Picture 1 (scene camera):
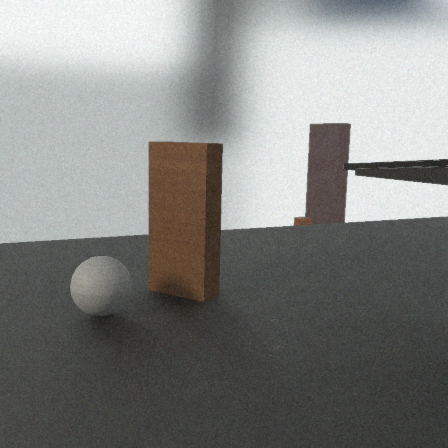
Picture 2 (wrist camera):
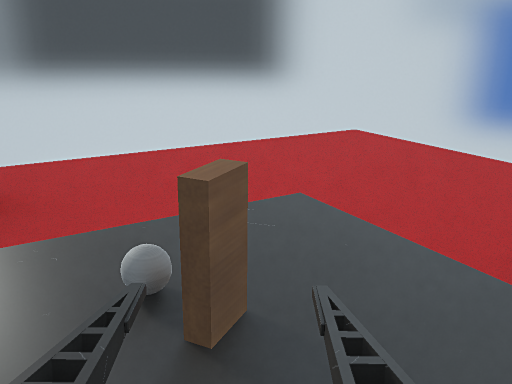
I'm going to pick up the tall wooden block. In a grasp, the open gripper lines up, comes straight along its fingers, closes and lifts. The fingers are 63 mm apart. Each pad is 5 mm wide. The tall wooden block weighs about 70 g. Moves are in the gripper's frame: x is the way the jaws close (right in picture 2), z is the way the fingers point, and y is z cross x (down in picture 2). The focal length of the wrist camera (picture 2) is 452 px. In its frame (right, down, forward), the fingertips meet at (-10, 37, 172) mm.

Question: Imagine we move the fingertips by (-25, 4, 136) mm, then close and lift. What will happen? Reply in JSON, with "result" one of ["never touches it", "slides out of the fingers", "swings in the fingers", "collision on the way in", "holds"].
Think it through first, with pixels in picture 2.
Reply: Open fingertips: (157, 190) and (251, 191)
Their height above the table: 91 mm
Way in: clear.
The fingers overlap it by 45 mm from their tips.
Width at the pads: 34 mm
Once gripped, the pads press on it about 10° from head-on.
Weight: about 70 g
Center of mass: (216, 250)
The pads can hold that.
Answer: {"result": "holds"}

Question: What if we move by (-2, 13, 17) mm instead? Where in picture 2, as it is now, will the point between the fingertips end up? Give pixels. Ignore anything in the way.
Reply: (227, 296)

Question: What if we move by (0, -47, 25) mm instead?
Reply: (232, 153)

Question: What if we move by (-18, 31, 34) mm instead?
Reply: (196, 310)

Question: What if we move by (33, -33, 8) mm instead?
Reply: (316, 201)

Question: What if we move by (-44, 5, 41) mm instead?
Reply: (140, 253)

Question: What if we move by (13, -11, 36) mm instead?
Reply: (262, 228)

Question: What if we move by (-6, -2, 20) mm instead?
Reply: (218, 260)

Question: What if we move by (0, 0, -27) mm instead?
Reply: (224, 332)
